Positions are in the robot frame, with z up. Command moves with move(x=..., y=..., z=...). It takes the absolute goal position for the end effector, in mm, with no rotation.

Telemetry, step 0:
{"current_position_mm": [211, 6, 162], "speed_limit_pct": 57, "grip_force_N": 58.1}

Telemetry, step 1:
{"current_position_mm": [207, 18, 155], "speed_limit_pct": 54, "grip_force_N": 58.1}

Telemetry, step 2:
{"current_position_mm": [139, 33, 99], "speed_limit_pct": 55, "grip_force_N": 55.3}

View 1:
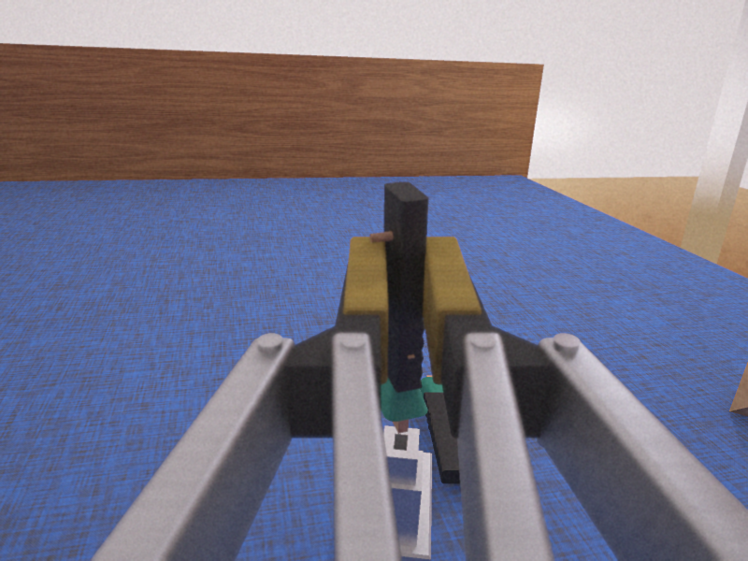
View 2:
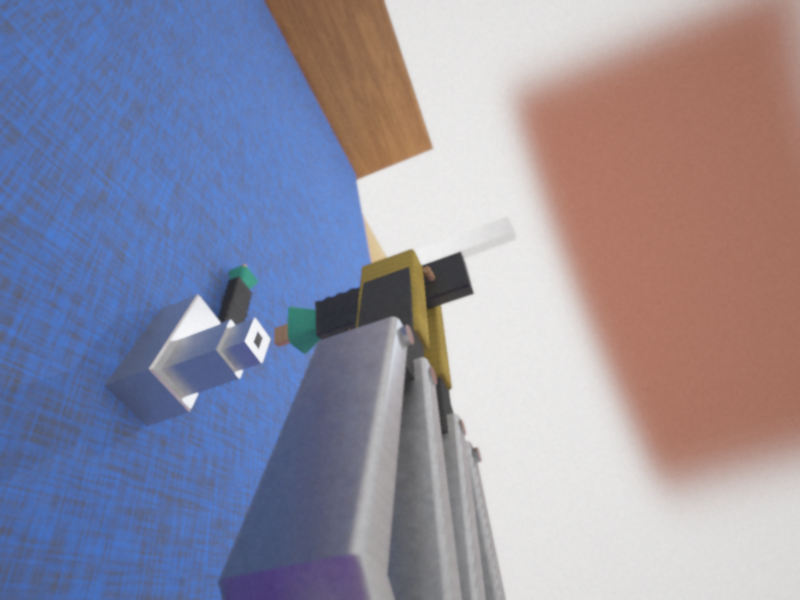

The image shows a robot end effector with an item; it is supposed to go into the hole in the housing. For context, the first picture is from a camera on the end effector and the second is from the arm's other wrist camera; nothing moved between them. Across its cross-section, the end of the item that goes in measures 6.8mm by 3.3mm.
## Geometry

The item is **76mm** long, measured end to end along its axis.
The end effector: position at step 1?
[207, 18, 155]
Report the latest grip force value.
55.3 N
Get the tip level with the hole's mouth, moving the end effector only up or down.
move(x=139, y=33, z=90)
